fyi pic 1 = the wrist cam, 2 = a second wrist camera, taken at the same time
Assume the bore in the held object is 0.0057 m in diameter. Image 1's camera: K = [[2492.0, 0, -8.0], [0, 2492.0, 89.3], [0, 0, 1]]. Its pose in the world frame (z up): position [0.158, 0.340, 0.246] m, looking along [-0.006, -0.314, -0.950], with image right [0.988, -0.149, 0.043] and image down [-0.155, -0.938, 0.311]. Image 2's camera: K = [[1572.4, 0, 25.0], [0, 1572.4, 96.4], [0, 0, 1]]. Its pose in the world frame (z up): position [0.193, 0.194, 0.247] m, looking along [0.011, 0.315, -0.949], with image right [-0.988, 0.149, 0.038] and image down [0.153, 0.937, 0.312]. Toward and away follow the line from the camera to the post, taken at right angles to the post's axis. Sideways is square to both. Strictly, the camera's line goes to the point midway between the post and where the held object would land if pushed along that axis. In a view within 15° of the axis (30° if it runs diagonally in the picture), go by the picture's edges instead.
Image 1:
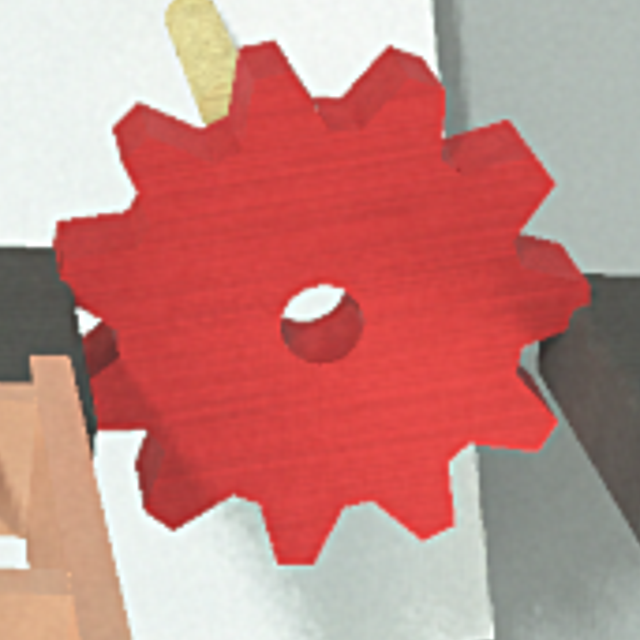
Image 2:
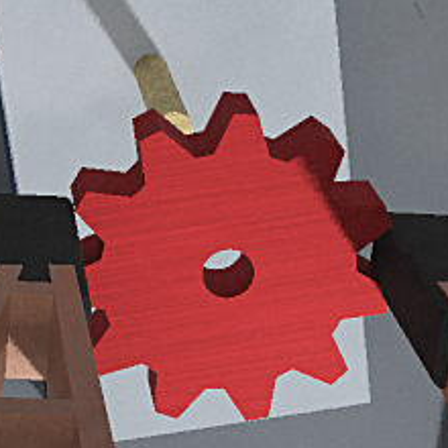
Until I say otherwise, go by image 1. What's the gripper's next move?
It's lined up and straight, so slide it straight on.
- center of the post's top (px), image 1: (230, 110)
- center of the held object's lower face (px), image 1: (304, 282)
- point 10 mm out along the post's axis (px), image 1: (246, 149)
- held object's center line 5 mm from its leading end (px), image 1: (316, 310)
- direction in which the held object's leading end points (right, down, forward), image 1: [-0.04, -0.31, 0.95]
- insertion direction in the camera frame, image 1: [-0.04, -0.31, 0.95]
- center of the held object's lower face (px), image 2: (217, 246)
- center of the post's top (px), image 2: (174, 130)
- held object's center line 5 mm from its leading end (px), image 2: (224, 264)
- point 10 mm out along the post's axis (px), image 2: (183, 156)
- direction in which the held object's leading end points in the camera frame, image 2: [-0.04, -0.31, 0.95]
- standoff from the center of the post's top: 39 mm
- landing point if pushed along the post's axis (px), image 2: (173, 131)
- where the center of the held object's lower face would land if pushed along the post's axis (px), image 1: (231, 108)

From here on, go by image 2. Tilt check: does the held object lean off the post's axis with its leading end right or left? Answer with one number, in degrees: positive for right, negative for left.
0
